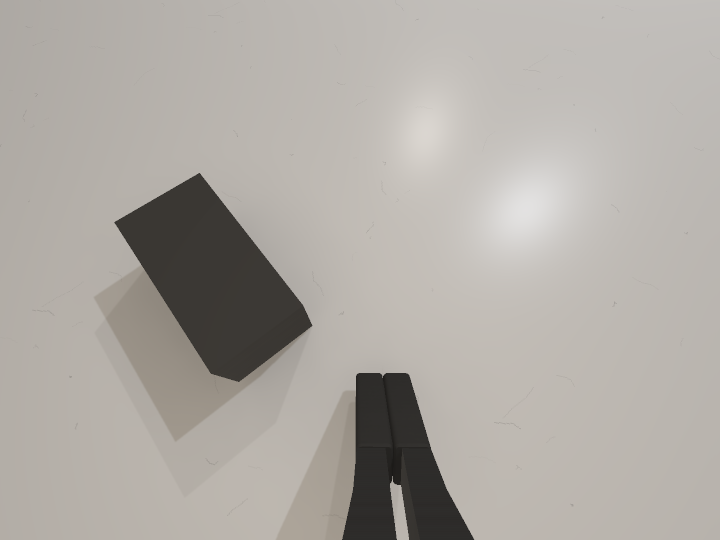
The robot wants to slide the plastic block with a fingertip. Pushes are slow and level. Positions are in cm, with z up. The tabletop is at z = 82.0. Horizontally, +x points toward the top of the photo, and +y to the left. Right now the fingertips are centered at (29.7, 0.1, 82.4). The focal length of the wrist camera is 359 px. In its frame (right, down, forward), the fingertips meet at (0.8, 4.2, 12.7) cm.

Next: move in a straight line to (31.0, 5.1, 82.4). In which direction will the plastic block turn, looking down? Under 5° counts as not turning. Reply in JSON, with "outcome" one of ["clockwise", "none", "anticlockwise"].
{"outcome": "clockwise"}

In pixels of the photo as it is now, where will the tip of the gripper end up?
(245, 351)

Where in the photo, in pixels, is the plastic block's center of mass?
(219, 277)

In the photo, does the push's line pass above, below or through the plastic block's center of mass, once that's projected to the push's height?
Below it

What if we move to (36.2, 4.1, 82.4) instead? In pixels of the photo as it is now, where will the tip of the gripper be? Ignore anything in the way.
(283, 225)
